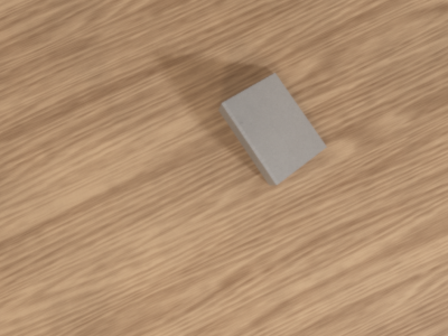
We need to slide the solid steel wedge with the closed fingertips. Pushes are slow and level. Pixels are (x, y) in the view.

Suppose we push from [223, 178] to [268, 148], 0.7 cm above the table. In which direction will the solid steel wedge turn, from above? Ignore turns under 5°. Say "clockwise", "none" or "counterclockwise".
counterclockwise

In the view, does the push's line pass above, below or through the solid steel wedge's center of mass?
Below it

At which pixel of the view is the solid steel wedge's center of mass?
[266, 131]
